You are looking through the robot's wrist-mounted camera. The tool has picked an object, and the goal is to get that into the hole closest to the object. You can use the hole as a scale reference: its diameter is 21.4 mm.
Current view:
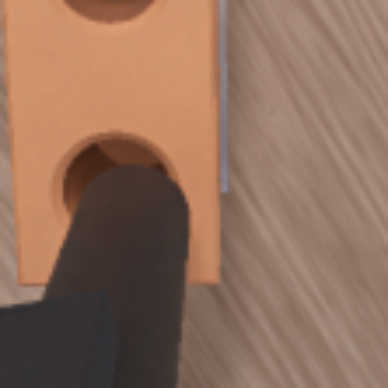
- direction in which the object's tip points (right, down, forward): [0.00, -0.24, 0.97]
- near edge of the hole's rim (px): (129, 143)
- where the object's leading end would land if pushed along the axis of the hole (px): (138, 197)

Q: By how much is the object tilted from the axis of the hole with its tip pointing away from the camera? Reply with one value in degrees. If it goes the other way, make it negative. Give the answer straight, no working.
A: 0.3

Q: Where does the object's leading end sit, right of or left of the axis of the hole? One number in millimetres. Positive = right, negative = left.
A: 4.3
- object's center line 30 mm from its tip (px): (118, 283)
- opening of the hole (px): (116, 194)
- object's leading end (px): (133, 219)
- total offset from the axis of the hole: 4.4 mm
